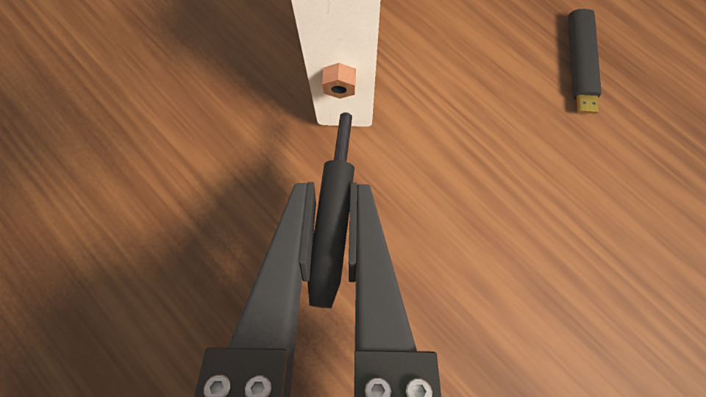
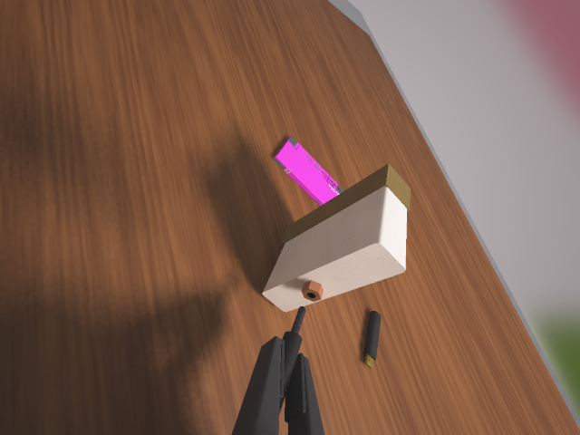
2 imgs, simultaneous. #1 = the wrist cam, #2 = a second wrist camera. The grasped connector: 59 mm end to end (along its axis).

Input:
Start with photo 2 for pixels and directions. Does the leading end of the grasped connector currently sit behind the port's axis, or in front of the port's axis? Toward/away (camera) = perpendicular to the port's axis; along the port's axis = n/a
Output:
behind
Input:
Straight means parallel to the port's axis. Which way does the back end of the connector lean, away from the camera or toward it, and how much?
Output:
Toward the camera, 6 degrees.
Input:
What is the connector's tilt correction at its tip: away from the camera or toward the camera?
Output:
The tip needs 6° toward the camera.
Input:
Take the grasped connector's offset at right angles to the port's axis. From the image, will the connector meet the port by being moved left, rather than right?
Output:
No
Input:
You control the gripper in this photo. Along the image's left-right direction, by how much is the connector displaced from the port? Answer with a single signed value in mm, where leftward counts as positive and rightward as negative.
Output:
+2.2 mm
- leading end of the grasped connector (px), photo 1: x=346, y=114
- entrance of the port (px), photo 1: x=338, y=89
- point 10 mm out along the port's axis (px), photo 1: x=336, y=120
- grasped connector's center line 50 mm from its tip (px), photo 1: x=325, y=272
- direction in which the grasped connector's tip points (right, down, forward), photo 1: [0.11, -0.94, 0.33]
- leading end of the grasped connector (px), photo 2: x=302, y=308
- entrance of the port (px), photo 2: x=311, y=295
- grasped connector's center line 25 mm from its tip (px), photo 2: x=288, y=350
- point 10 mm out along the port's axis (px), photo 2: x=306, y=311
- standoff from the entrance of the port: 4.5 mm
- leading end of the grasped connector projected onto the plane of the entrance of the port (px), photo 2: x=305, y=301
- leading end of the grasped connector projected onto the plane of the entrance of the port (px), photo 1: x=347, y=101
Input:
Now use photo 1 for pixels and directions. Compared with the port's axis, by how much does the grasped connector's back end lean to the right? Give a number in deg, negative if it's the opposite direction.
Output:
-4
